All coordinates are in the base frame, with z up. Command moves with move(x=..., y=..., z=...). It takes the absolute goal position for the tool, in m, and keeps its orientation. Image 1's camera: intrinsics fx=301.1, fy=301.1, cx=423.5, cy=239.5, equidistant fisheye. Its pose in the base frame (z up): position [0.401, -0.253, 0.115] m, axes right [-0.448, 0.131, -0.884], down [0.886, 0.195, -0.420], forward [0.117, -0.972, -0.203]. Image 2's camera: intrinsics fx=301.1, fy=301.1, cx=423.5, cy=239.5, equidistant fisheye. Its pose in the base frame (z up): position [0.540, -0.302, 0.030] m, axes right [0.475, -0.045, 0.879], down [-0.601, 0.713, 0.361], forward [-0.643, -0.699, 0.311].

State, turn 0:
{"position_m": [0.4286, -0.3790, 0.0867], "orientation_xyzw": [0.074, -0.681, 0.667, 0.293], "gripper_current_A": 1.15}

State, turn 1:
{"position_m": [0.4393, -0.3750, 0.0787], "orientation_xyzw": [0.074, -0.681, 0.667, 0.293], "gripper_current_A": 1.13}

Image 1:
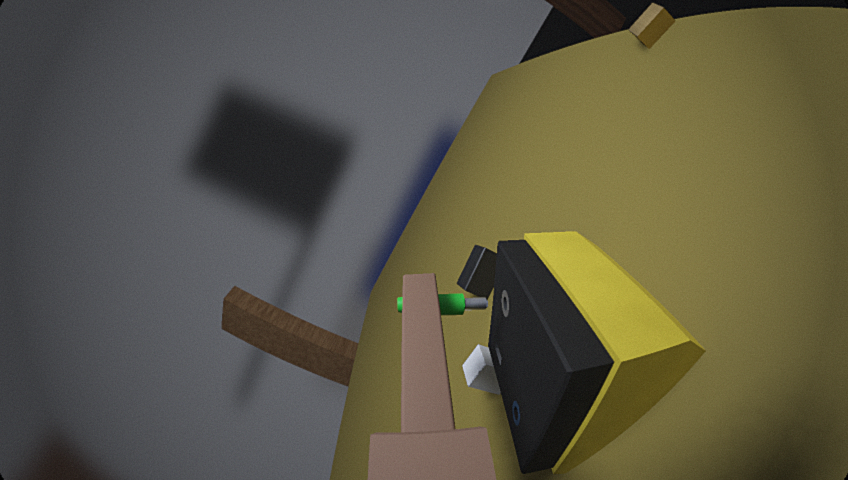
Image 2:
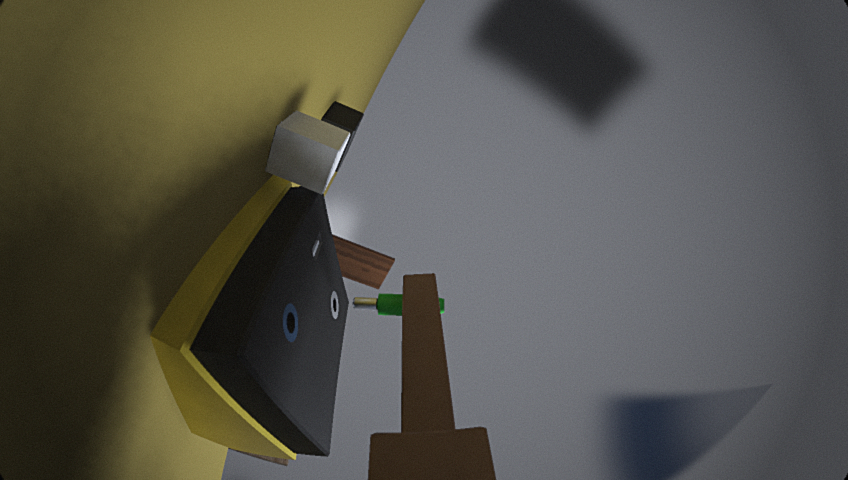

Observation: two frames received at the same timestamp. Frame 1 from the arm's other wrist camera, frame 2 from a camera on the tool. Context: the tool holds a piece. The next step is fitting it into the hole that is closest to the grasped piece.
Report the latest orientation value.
[0.074, -0.681, 0.667, 0.293]
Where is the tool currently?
[0.4393, -0.3750, 0.0787]
